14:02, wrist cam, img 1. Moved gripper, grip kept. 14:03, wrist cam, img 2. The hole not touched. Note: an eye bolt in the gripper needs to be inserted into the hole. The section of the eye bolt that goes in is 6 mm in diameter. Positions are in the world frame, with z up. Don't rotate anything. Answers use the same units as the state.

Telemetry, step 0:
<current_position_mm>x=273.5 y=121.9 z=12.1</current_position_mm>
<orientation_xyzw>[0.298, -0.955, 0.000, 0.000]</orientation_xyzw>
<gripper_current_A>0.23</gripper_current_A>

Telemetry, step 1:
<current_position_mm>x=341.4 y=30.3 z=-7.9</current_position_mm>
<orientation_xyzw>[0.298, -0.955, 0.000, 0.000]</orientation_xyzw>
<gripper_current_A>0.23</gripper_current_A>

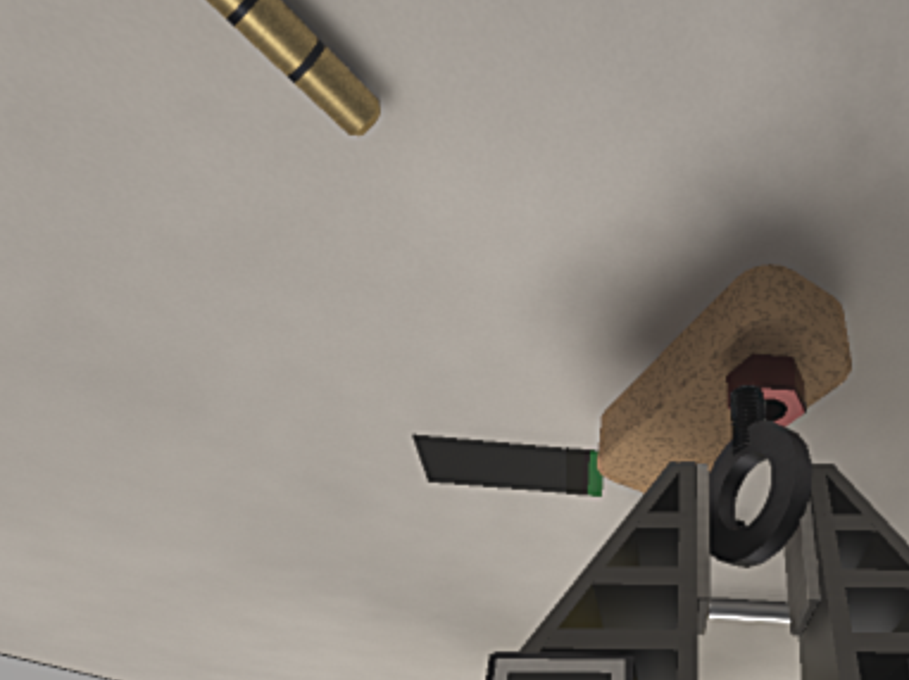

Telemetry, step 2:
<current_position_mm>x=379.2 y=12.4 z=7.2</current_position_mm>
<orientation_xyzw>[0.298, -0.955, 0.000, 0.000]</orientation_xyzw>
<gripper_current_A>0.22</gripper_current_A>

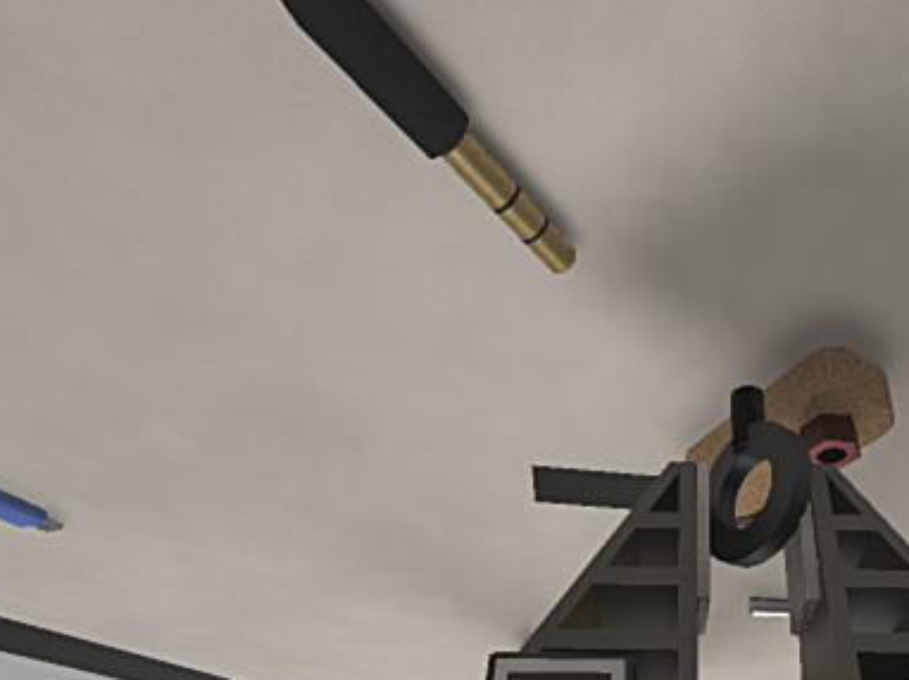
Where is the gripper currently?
x=379.2 y=12.4 z=7.2

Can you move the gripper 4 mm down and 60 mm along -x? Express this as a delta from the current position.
x=-60.0 y=0.0 z=-4.0
